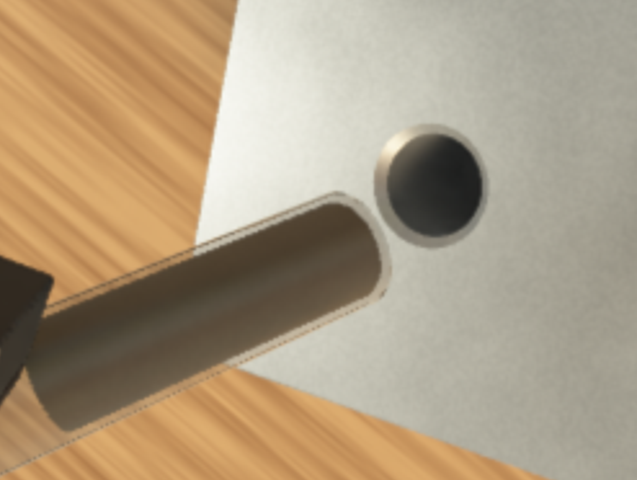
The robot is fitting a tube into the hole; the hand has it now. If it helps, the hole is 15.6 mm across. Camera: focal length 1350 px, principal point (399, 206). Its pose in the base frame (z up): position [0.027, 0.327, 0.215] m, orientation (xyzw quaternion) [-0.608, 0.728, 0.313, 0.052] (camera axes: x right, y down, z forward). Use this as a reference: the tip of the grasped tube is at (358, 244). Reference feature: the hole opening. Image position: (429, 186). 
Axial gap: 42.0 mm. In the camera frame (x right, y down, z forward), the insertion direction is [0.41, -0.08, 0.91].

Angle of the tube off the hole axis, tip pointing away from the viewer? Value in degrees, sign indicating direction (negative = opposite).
-31
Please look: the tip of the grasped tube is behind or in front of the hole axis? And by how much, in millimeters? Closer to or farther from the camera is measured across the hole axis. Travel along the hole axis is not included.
In front, 7.8 mm
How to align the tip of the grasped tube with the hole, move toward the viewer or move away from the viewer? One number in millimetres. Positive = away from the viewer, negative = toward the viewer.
+7.8
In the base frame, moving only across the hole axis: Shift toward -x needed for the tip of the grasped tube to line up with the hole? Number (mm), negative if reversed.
-4.9
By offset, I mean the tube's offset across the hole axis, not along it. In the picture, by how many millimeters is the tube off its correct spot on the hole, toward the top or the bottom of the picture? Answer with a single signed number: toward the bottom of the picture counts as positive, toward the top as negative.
+5.7 mm
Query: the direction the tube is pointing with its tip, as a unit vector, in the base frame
[-0.07, -0.39, -0.92]
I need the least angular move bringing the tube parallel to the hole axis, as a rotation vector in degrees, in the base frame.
[29, 13, -8]
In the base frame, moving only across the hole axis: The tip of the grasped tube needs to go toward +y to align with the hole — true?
Yes
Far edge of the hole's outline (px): (383, 195)
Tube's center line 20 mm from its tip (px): (214, 306)
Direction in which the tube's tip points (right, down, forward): [0.77, -0.32, 0.55]
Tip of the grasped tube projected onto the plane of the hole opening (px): (485, 214)
